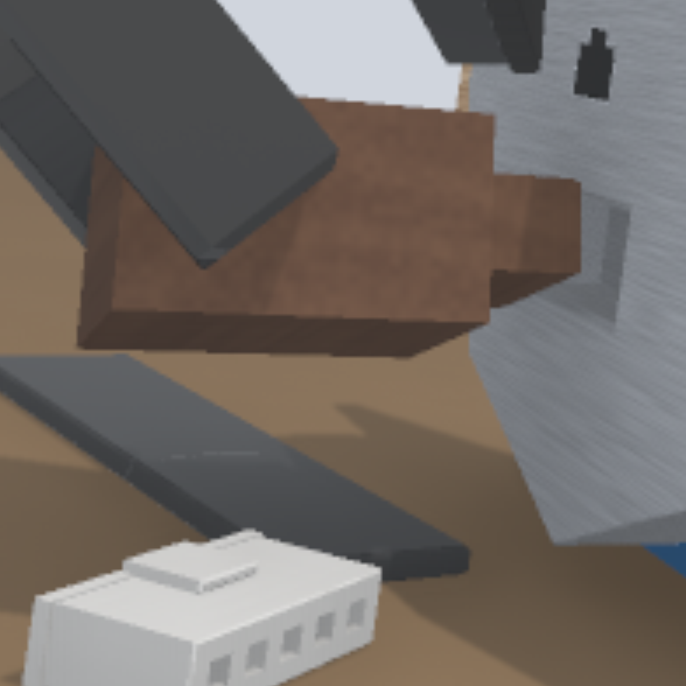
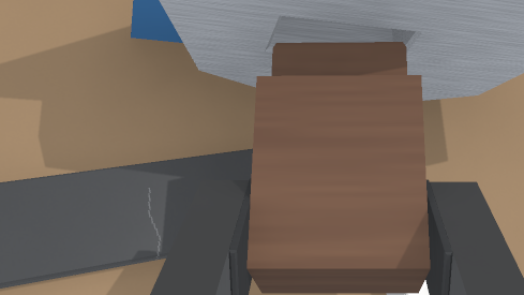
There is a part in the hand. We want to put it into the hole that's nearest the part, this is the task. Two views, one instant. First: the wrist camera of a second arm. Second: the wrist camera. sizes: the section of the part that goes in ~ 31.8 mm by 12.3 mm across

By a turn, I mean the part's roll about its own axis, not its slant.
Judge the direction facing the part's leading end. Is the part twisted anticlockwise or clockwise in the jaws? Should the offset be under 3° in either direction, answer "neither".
neither
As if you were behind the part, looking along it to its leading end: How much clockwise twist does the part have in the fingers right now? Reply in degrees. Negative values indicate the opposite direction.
-2
